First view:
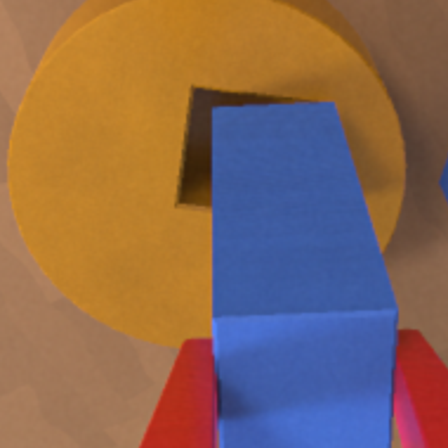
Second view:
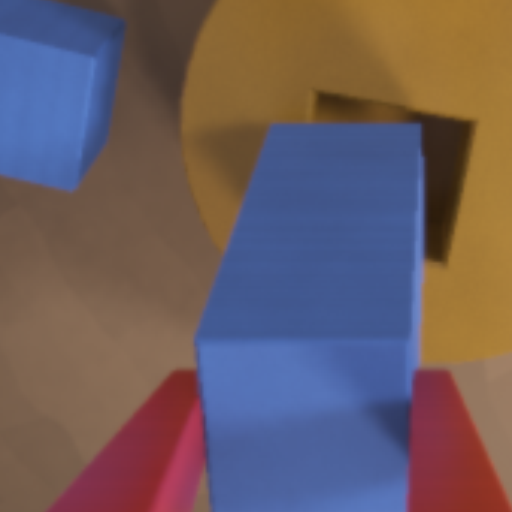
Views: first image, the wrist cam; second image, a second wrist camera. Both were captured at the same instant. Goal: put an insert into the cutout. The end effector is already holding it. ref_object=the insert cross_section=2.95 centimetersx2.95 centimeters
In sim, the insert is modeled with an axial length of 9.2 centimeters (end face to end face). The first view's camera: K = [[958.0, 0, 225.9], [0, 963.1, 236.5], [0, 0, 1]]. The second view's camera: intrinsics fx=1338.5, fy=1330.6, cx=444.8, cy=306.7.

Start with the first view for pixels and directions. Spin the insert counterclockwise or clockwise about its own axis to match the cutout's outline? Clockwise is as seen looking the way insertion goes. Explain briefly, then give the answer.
Across its leading end, its midline runs from (217, 162) to (330, 157)
Matched to the cutout, that would run from (218, 152) to (329, 166)
So it's rolled about 11° counterclockwise
=> clockwise

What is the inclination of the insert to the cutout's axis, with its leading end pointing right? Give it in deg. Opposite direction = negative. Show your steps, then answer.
Leading end at (274, 159)
50 mm back along its center line: (288, 261)
If it were straight, that would be at (288, 261)
The difference has a component of 0.0 px right
At about 4.93 px/mm, that's 0.0 / 4.93 = 0.0 mm
Its tail end leans asin(0.0 / 50) = 0° that way
=> 0

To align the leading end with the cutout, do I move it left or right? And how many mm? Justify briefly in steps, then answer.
Leading end at (274, 159), cutout at (249, 156)
Gap along the axis ≈ 3.8 mm
Pushed straight in, it lands at (273, 153)
Its miss has a component of 24.4 px right
Scale that way ≈ 3.96 px/mm
Offset = 24.4 / 3.96 = 6.2 mm
=> left, 6.2 mm

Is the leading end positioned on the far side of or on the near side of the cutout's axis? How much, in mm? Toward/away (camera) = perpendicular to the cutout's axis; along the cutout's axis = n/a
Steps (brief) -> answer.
The first view: leading end at (274, 159), cutout at (249, 156)
The second view: leading end at (349, 191), cutout at (380, 182)
Let g be the gap along the axis, d the offset away from the first view's camera, and s the offset to the right in the first view
s ≈ 6.2 mm
In the first view it looks 1.2 mm out along the axis: 0.41 g + 0.91 d - 0.03 s = 1.2
In the second view it looks 2.7 mm out along the axis: 0.36 g - 0.91 d + 0.19 s = 2.7
Solving: g = 3.8 mm, d = -0.2 mm
=> near side, 0.2 mm
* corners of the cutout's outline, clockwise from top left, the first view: (194, 88), (323, 105), (299, 220), (178, 205)
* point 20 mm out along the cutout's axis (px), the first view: (251, 191)
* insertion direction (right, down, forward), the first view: [-0.01, -0.48, 0.88]
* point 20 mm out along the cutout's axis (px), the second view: (375, 220)
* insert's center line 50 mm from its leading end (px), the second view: (330, 300)
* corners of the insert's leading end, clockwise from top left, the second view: (275, 125), (417, 125), (419, 254), (283, 254)
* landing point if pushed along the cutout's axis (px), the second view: (350, 184)
